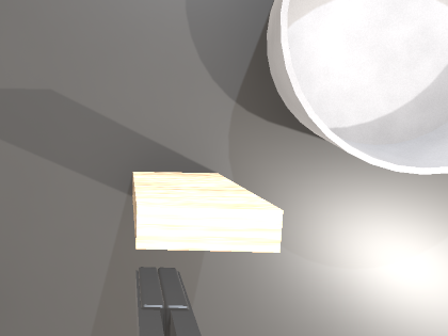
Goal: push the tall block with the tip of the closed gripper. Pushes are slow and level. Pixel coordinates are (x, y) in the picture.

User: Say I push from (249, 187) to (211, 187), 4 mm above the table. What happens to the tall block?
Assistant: It slides along with almost no turn.
